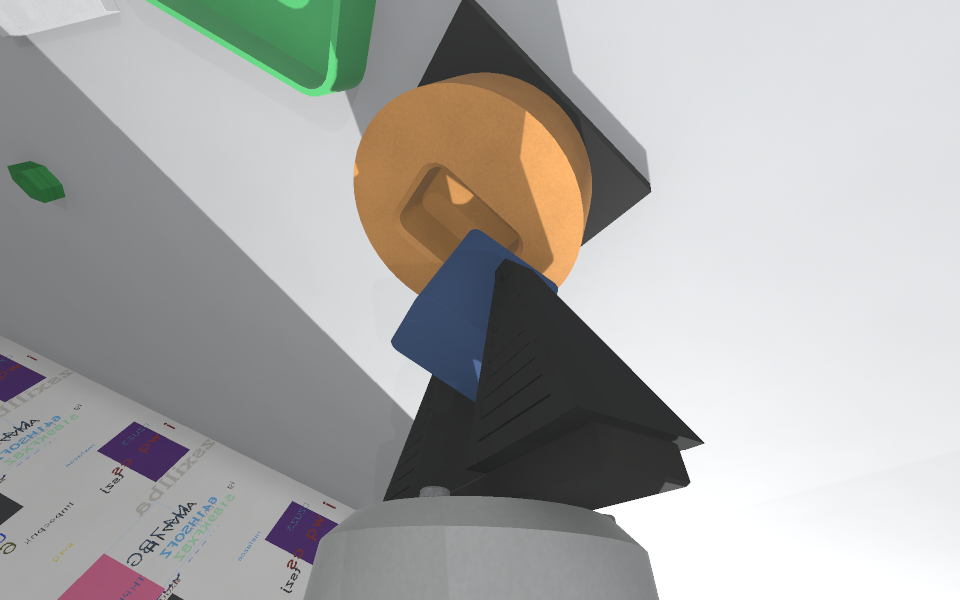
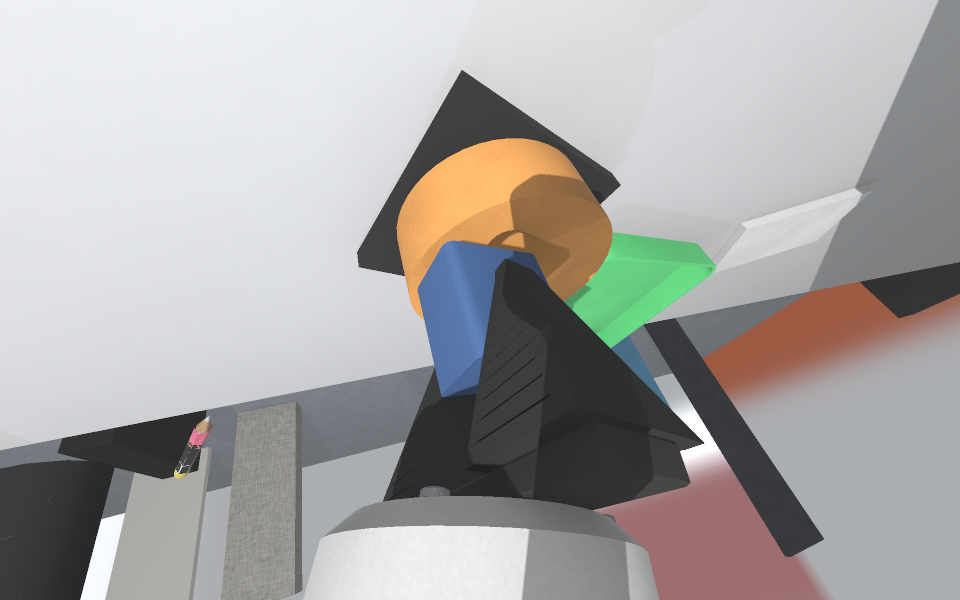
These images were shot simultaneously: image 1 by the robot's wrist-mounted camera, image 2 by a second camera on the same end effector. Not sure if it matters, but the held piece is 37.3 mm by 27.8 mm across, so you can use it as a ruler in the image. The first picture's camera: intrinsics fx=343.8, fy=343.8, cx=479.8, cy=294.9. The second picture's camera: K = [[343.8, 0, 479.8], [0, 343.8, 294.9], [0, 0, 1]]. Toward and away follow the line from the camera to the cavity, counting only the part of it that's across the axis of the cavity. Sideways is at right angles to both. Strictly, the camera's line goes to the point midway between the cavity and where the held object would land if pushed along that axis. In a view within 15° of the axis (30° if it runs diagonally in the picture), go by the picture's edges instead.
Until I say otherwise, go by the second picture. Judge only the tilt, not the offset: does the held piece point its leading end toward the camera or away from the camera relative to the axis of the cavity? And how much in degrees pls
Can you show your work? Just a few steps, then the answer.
If it were straight, the held piece would be seen about 55° from end-on
It's seen about 55° from end-on
Its back end leans 55 - 55 = 0°
So: 0°

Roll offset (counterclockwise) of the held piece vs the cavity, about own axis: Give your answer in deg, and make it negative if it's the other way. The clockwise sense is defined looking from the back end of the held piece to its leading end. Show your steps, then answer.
Across its leading end, its midline runs from x=428, y=268 to x=517, y=278
Matched to the cavity, that would run from x=432, y=263 to x=513, y=282
So it's rolled about 8° counterclockwise
So: 8

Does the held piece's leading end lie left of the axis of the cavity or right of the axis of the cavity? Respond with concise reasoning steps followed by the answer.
Leading end at x=476, y=273, cavity at x=518, y=270
Gap along the axis ≈ 6.2 mm
Pushed straight in, it lands at x=472, y=260
Its miss has a component of 38.8 px left
Scale that way ≈ 2.59 px/mm
Offset = 38.8 / 2.59 = 15.0 mm
So: left

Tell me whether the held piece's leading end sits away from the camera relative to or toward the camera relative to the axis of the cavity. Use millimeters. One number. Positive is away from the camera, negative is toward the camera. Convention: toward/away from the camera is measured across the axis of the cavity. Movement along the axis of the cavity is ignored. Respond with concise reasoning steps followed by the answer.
The second picture: leading end at x=476, y=273, cavity at x=518, y=270
The first picture: leading end at x=497, y=282, cavity at x=454, y=233
Let g be the gap along the axis, d the offset away from the second picture's camera, and s the offset to the right in the second picture
s ≈ -15.0 mm
In the second picture it looks -4.9 mm out along the axis: 0.84 g + 0.54 d + 0.03 s = -4.9
In the first picture it looks 2.8 mm out along the axis: 0.59 g - 0.5 d + 0.64 s = 2.8
Solving: g = 6.1 mm, d = -17.7 mm
So: -17.7

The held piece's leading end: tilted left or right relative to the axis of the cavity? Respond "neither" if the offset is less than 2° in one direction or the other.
neither

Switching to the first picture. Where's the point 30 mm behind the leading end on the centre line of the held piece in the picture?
x=468, y=337

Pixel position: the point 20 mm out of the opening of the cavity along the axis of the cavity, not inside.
x=431, y=261

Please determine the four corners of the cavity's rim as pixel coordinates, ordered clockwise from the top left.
x=432, y=161, x=524, y=245, x=472, y=292, x=392, y=223

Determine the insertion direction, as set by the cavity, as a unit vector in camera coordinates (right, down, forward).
[0.33, -0.58, 0.75]

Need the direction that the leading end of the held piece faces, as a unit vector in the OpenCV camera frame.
[0.33, -0.58, 0.75]

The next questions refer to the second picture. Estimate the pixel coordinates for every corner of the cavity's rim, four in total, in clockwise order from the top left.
x=505, y=230, x=577, y=256, x=527, y=299, x=455, y=285

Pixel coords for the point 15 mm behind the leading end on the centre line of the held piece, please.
x=489, y=308

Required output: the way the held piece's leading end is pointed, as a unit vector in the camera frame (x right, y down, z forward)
[-0.27, -0.81, 0.52]

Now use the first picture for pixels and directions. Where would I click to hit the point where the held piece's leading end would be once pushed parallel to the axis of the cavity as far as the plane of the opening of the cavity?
x=502, y=273
